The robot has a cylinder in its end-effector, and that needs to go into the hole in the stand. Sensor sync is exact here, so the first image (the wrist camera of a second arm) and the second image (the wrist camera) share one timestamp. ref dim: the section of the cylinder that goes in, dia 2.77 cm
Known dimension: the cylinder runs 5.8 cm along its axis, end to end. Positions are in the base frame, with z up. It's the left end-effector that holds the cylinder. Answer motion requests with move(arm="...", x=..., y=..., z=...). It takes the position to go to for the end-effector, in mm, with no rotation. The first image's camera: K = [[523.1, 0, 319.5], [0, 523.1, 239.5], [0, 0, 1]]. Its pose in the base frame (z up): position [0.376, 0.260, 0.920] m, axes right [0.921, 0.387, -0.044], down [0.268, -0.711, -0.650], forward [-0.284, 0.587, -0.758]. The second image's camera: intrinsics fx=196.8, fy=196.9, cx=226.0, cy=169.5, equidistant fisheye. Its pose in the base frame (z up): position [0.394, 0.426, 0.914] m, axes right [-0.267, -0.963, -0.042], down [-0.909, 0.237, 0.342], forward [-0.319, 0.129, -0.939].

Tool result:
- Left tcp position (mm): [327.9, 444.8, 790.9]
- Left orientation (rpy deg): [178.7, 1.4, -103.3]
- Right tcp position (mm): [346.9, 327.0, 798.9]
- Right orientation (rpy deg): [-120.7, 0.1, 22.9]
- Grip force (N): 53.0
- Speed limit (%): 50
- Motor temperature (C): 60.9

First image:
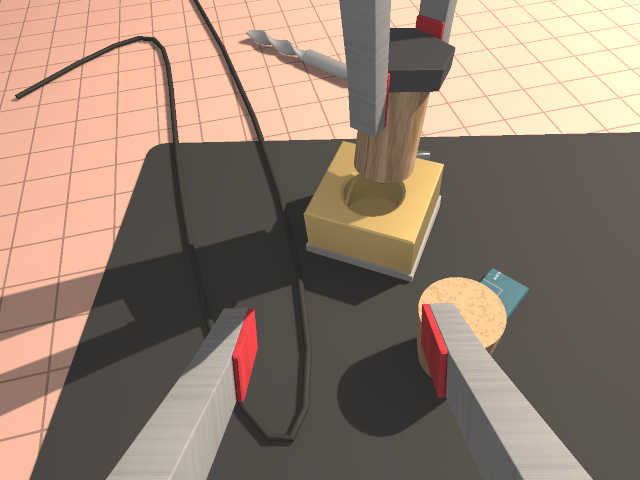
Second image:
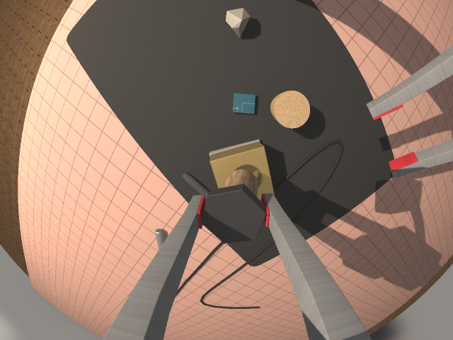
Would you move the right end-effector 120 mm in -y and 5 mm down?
move(arm="right", x=346.9, y=207.0, z=793.9)
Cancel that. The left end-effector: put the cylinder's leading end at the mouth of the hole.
move(arm="left", x=324.8, y=440.6, z=779.1)
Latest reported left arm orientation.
[178.7, 1.4, -103.3]
